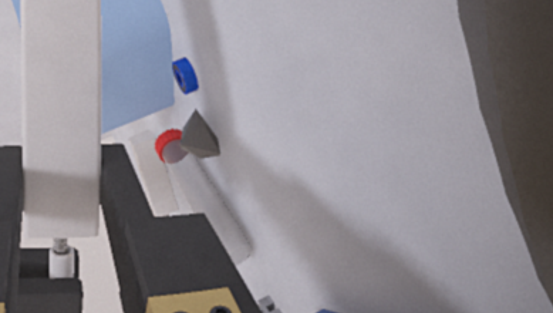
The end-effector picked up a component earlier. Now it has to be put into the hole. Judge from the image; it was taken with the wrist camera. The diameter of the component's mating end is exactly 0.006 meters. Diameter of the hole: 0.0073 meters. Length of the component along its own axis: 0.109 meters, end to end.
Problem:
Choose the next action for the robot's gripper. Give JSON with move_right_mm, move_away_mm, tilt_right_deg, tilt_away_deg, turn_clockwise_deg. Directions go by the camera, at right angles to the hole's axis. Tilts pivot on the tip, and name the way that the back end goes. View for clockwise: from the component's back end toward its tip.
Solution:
{"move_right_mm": 0.6, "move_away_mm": -1.5, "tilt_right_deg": 0, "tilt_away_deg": 0, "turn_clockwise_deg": 0}
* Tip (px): [60, 247]
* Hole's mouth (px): [62, 250]
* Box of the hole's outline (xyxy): [53, 244, 70, 255]
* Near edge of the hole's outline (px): [61, 255]
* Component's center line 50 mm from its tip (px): [60, 137]

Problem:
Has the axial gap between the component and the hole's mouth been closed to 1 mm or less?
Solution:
Yes
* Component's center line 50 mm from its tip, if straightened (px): [60, 137]
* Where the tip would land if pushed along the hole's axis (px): [60, 247]
